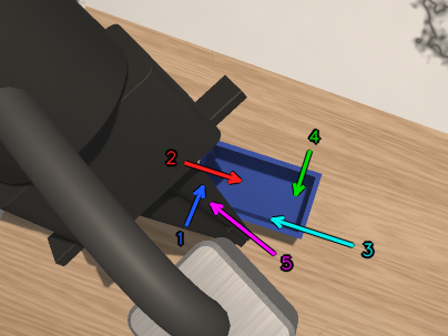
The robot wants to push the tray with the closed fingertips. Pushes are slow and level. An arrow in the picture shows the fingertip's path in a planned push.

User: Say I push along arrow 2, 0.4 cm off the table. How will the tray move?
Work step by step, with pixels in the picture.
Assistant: The push goes from (185, 163) to (239, 180).
In the picture, it goes mostly right.
The center of mass is at (256, 187).
The push's line passes through the center of mass.
Pushing right, through the center of mass, slides it with almost no turn.
Answer: It slides along with almost no turn.
